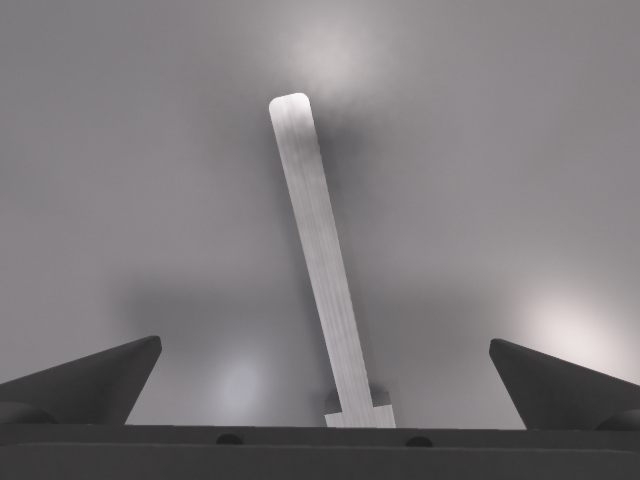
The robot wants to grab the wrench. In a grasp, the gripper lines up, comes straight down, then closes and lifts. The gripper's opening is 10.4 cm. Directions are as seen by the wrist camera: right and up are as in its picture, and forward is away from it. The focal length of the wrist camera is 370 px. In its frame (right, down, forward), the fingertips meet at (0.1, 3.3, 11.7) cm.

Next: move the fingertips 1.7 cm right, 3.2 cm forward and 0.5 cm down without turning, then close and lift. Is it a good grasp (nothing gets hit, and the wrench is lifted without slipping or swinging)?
No.

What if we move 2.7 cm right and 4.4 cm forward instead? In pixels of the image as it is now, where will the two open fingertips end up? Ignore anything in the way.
(265, 315) and (505, 317)

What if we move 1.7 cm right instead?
(214, 343) and (543, 346)

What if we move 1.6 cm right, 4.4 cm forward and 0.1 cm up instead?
(241, 311) and (479, 313)
